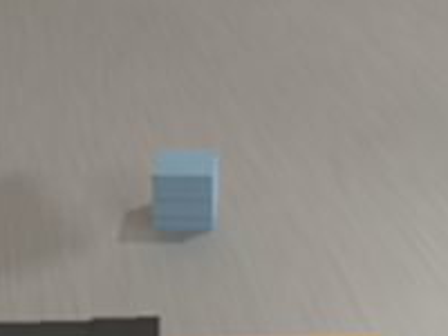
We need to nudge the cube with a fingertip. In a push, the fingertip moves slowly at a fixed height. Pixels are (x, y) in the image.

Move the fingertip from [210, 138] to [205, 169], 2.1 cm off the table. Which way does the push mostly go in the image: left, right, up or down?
down

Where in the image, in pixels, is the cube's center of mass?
[185, 189]

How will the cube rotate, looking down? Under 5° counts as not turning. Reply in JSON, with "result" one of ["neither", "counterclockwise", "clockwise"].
{"result": "clockwise"}
